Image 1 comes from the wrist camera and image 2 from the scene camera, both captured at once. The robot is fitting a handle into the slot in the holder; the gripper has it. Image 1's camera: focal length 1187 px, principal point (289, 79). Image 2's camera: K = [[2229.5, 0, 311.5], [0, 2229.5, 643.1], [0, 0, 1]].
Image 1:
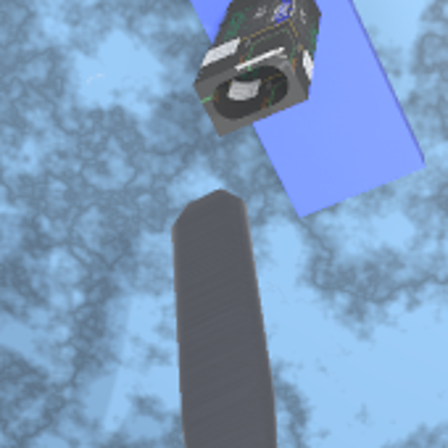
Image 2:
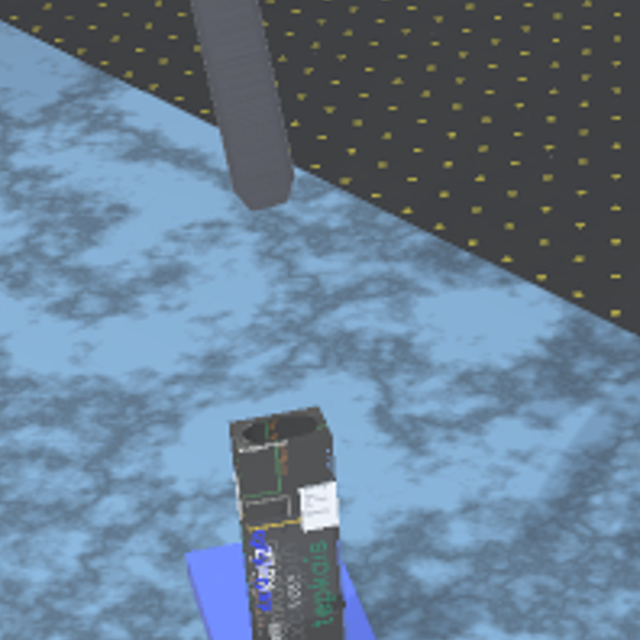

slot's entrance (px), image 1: (250, 92)
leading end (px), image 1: (207, 202)
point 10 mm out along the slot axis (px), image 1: (244, 111)
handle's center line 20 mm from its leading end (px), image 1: (216, 294)
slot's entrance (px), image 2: (279, 428)
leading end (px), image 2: (268, 206)
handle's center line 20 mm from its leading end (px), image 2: (244, 94)
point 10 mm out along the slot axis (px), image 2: (275, 383)
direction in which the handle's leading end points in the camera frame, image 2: [0.20, 0.89, 0.40]
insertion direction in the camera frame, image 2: [0.07, 0.79, 0.61]
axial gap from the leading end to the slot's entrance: 46.2 mm
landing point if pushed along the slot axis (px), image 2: (289, 427)
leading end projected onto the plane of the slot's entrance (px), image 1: (241, 96)
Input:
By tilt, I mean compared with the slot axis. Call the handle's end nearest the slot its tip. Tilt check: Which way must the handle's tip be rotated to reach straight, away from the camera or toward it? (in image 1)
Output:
The tip must be rotated 8° away from the camera.
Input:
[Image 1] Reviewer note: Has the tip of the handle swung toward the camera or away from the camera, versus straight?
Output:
The tip has swung 8° toward the camera.
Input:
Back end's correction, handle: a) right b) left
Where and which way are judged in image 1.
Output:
b
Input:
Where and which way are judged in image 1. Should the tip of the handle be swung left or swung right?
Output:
It should be swung right.
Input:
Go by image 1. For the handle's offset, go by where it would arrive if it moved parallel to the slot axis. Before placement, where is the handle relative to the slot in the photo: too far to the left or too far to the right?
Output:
It's too far to the left.
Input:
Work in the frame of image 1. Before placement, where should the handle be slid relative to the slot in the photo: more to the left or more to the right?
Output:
It should be slid more to the right.
